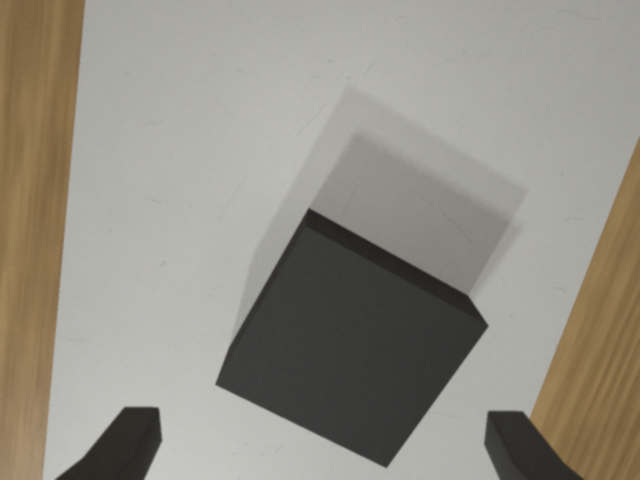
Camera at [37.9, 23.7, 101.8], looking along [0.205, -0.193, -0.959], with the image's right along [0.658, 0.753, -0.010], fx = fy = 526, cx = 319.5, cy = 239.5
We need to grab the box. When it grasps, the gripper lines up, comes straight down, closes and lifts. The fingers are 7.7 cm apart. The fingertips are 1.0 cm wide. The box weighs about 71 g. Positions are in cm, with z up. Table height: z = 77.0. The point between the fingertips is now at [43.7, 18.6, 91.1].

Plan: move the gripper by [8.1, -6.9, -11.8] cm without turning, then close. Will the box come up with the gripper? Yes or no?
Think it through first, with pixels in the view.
Open fingertips: [251, 462] and [402, 463]
Their height above the table: 2.3 cm
Way in: clear.
Between the pads: nothing. They close 0.2 cm to the side of it.
Answer: No
